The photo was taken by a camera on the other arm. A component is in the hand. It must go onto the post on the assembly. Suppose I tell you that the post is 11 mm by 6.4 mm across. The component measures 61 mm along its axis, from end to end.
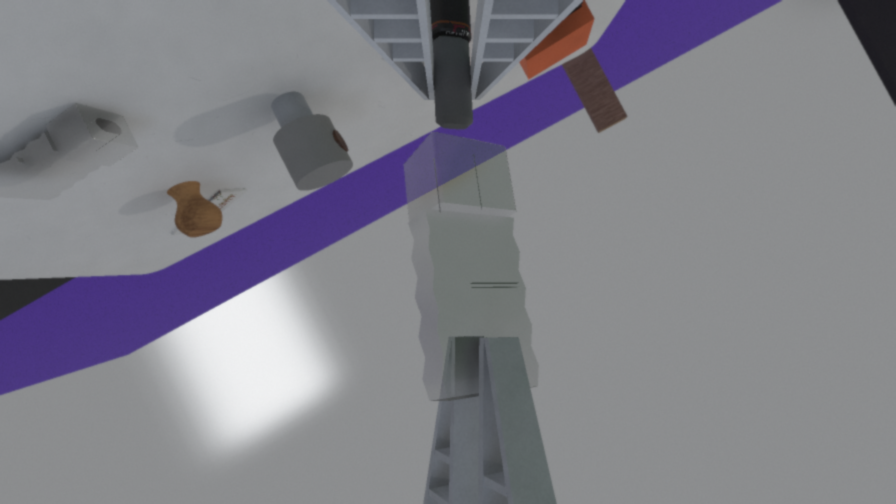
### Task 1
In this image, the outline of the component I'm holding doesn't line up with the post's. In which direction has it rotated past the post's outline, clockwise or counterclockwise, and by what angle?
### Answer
Clockwise, 16°.
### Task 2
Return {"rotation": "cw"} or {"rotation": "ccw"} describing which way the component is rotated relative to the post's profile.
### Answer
{"rotation": "cw"}
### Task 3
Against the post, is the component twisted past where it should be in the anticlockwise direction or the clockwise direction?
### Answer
clockwise
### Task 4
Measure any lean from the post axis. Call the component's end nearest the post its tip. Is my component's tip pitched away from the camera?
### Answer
Yes.
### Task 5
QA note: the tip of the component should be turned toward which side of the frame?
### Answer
Right
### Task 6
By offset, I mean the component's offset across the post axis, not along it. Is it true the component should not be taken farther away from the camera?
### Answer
No
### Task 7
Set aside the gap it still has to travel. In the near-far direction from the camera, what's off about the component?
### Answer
It's too near the camera.
